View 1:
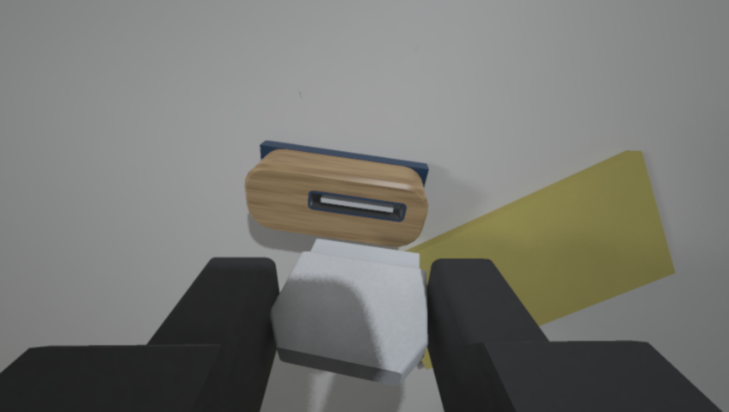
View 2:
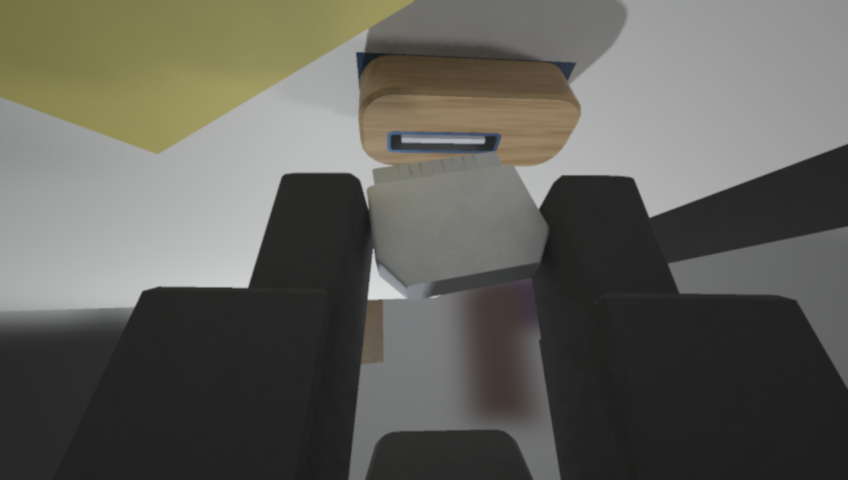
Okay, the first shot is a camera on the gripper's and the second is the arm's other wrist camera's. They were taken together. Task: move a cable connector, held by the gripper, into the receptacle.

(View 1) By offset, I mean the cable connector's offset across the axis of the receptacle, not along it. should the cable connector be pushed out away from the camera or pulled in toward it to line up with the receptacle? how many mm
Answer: pulled in toward the camera, 5 mm
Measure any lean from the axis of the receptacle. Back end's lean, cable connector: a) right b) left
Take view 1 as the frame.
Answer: b
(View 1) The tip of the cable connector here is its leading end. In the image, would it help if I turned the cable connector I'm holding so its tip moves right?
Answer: No
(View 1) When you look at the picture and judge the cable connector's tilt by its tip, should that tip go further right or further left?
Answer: The tip should go further left.
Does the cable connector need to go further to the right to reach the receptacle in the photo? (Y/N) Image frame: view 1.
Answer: N
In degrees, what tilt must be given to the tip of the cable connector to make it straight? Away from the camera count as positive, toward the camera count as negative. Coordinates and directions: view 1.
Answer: +5°
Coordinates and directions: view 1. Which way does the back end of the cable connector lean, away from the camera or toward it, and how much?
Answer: Away from the camera, 5 degrees.
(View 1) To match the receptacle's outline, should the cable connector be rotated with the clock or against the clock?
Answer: with
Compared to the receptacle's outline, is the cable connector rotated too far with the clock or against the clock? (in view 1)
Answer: against
